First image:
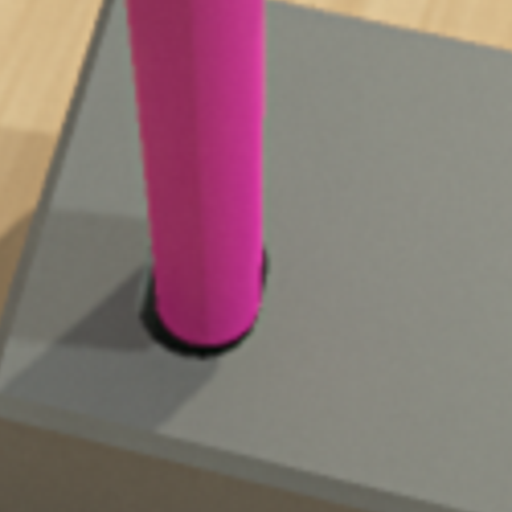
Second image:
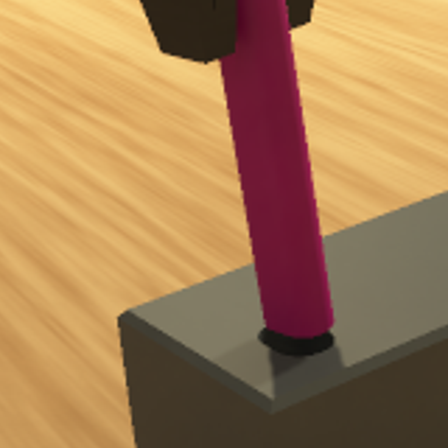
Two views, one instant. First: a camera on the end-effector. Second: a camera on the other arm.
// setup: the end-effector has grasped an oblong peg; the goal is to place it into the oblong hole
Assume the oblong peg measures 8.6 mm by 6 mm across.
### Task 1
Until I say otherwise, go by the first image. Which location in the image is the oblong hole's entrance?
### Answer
[203, 282]
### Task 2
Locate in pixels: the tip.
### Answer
[209, 275]
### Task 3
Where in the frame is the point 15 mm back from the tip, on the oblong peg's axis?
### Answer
[203, 148]
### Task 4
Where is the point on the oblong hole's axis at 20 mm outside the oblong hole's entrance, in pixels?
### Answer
[222, 114]
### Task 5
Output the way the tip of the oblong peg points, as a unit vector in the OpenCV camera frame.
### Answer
[0.06, 0.56, 0.82]
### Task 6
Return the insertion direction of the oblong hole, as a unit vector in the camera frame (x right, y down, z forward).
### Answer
[-0.01, 0.55, 0.83]
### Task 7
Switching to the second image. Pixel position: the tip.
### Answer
[299, 321]
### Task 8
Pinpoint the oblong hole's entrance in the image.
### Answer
[296, 337]
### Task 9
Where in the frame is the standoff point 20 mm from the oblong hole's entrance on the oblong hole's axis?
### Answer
[280, 173]
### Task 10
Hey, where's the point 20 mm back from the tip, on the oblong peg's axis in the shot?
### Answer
[272, 159]
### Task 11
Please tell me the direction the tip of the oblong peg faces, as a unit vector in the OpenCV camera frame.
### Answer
[0.17, 0.90, 0.40]
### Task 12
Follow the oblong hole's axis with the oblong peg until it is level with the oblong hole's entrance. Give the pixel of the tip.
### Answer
[300, 337]
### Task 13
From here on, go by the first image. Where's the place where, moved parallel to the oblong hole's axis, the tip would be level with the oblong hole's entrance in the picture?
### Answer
[207, 289]
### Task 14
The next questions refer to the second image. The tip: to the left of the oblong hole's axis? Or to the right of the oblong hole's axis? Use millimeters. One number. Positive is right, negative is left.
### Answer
+1
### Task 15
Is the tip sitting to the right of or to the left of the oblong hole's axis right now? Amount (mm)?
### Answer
right, 1 mm
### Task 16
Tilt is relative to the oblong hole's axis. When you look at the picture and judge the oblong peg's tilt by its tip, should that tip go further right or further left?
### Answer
The tip should go further left.
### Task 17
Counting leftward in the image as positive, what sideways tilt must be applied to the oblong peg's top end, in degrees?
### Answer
-3°
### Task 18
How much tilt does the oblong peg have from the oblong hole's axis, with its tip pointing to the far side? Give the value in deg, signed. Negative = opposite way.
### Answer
+2
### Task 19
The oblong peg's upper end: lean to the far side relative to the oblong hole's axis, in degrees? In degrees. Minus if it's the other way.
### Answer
-2
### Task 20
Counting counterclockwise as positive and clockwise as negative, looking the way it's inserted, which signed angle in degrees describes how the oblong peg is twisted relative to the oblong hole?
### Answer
12°
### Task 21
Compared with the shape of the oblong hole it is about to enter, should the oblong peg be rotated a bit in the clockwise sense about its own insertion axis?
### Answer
Yes
